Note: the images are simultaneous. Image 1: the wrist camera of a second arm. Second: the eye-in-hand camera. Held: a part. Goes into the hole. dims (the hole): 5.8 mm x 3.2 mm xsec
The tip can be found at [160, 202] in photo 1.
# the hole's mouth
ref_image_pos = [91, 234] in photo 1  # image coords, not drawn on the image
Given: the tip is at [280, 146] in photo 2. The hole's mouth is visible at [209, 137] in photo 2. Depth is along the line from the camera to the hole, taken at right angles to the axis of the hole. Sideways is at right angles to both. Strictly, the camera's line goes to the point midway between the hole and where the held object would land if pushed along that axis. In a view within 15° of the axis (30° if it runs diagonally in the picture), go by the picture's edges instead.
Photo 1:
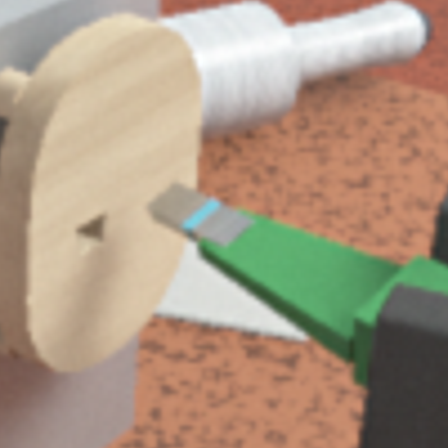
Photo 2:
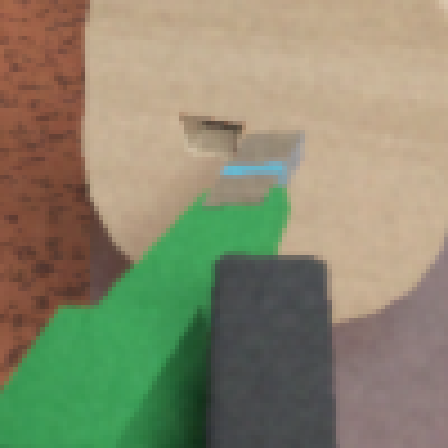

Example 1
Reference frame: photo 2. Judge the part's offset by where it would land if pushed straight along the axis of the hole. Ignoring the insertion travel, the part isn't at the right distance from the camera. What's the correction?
Move it farther from the camera.
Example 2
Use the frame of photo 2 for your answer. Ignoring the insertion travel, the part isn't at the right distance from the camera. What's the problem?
It's too close to the camera.
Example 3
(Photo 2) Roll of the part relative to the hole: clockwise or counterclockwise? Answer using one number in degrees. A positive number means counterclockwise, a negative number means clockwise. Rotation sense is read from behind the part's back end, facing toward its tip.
+16
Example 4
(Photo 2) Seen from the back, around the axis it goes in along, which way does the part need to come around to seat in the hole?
Clockwise
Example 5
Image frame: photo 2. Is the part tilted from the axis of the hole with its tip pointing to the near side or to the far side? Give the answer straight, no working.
Near side
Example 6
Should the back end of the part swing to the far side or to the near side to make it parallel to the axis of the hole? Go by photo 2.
Near side
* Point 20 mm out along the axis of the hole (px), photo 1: [246, 291]
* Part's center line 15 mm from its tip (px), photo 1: [268, 258]
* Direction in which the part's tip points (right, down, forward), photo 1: [-0.76, -0.40, 0.51]
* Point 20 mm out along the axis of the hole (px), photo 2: [143, 254]
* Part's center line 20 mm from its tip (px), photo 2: [196, 282]
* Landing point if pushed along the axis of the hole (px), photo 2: [291, 123]
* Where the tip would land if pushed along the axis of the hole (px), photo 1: [129, 191]
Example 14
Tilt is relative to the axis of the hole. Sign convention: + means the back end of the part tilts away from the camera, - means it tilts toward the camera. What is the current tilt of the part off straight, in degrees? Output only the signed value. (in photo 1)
-2
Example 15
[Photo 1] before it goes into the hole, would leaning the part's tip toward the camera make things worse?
no
